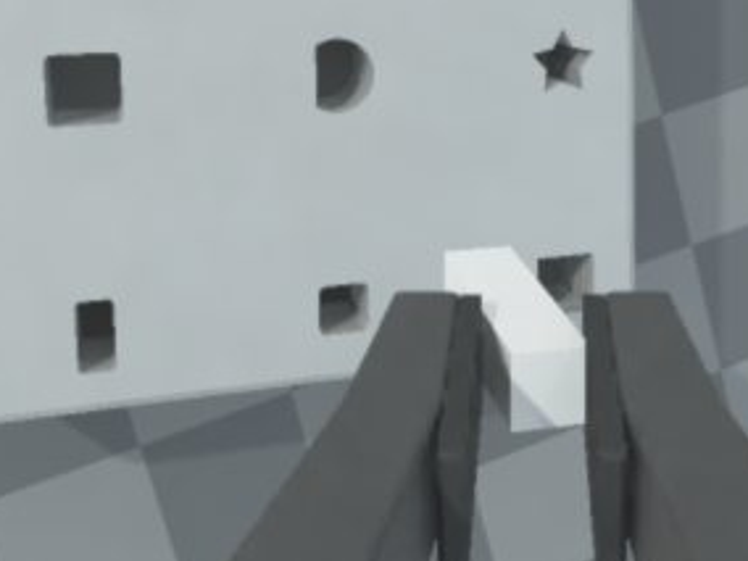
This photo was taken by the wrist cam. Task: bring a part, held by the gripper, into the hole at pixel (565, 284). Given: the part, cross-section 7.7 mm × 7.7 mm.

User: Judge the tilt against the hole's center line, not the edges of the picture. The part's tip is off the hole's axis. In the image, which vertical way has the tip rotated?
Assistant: Up
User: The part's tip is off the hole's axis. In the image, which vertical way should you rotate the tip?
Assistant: Down
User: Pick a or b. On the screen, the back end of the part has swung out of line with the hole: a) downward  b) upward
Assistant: a
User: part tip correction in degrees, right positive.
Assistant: -3
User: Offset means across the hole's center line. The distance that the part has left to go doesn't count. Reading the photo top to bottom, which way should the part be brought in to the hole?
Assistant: Toward the bottom
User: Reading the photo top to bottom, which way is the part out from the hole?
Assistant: Toward the top
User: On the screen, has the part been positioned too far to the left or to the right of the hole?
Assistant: It has been positioned too far to the left.
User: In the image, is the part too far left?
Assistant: Yes
